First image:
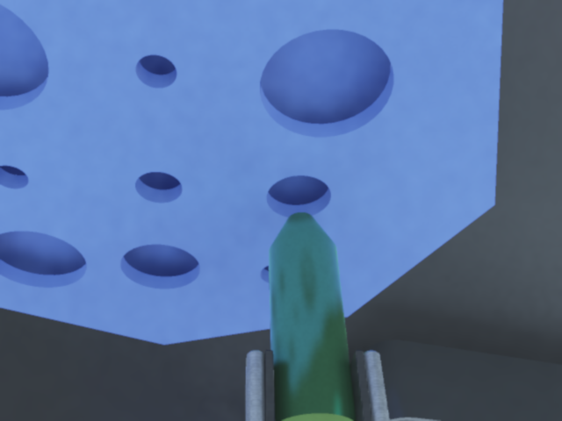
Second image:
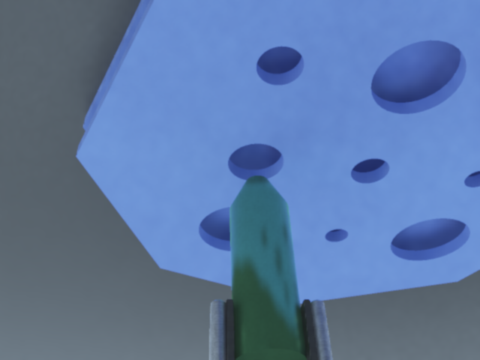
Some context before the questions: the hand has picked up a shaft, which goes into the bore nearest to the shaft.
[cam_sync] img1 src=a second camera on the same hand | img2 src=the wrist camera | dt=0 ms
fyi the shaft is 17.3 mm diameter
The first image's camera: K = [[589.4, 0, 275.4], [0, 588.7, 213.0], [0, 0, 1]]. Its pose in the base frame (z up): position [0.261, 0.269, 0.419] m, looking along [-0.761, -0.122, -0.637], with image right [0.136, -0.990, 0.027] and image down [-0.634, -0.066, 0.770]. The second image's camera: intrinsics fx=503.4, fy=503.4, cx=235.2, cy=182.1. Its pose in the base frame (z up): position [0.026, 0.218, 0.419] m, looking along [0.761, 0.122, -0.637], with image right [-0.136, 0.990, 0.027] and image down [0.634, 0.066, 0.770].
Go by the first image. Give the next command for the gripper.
It's lined up and straight, so guide it straight in.
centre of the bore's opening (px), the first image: (298, 197)
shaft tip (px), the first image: (300, 220)
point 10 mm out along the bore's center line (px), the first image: (300, 226)
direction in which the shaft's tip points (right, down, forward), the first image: [-0.03, -0.77, 0.64]
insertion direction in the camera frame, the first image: [-0.03, -0.77, 0.64]
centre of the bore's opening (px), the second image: (255, 163)
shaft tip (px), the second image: (257, 183)
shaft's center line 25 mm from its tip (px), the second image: (262, 253)
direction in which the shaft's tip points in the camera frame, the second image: [-0.03, -0.77, 0.64]
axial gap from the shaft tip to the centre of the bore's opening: 8.1 mm
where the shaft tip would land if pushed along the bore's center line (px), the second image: (255, 163)
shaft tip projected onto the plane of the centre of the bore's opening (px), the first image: (298, 197)
